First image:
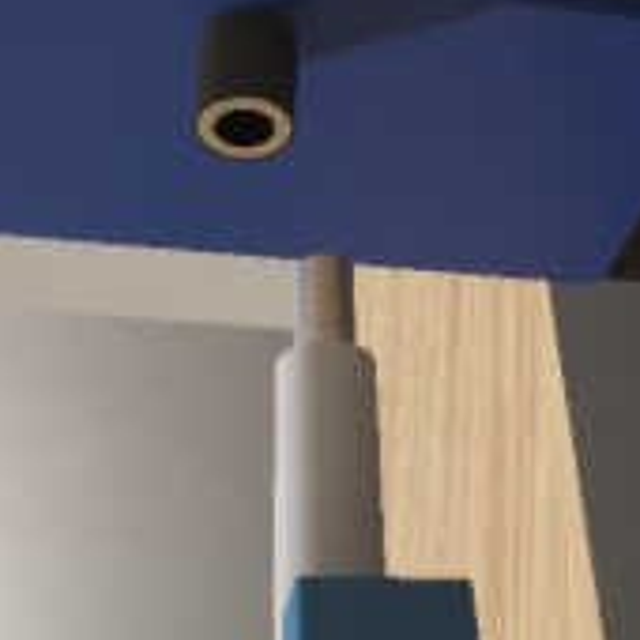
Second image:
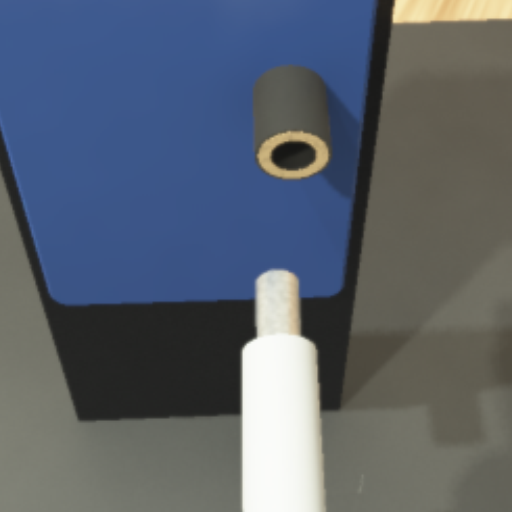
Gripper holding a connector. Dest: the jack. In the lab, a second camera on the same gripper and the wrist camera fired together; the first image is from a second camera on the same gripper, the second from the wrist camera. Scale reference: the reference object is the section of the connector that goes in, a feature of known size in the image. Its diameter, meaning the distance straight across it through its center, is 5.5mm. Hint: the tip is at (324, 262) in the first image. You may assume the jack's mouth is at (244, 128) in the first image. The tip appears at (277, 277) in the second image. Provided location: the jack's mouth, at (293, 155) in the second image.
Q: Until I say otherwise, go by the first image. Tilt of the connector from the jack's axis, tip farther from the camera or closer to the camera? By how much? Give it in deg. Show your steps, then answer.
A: If it were straight, the connector would be seen about 56° from end-on
It's seen about 57° from end-on
Its rear end leans 57 - 56 = 1° farther from the camera, so its tip points closer to the camera
Answer: 1° closer
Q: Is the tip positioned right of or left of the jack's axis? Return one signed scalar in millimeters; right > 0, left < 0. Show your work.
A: Tip at (324, 262), jack at (244, 128)
Gap along the axis ≈ 13.5 mm
Pushed straight in, it lands at (323, 152)
Its miss has a component of 79.8 px right
Scale that way ≈ 9.89 px/mm
Offset = 79.8 / 9.89 = 8.1 mm
Answer: +8.1
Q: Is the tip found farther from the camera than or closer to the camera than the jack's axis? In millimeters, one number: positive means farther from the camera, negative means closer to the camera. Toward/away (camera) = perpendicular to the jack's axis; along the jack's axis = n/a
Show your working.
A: The first image: tip at (324, 262), jack at (244, 128)
The second image: tip at (277, 277), jack at (293, 155)
Let g be the gap along the axis, d the offset away from the first image's camera, and s the offset to the right in the first image
s ≈ 8.1 mm
In the first image it looks 12.6 mm out along the axis: 0.77 g + 0.63 d - 0.02 s = 12.6
In the second image it looks -3.1 mm across the axis (right is positive): -1.0 d + 0.08 s = -3.1
Solving: g = 13.5 mm, d = 3.7 mm
Answer: +3.7
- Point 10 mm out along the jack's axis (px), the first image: (240, 209)
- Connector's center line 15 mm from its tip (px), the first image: (327, 406)
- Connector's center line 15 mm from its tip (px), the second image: (280, 382)
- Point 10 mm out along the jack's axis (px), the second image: (297, 215)
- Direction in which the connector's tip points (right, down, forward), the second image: [-0.06, -0.76, 0.65]
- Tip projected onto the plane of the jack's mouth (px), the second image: (273, 196)
